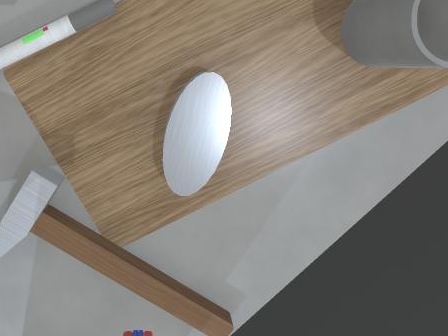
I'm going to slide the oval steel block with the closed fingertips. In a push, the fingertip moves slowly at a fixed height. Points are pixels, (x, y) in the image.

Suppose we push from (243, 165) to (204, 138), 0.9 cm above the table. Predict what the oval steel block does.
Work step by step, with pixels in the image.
In the image, it goes mostly left.
The center of mass is at (195, 133).
The push's line passes through the center of mass.
Pushing left, through the center of mass, slides it with almost no turn.
Answer: It slides along with almost no turn.
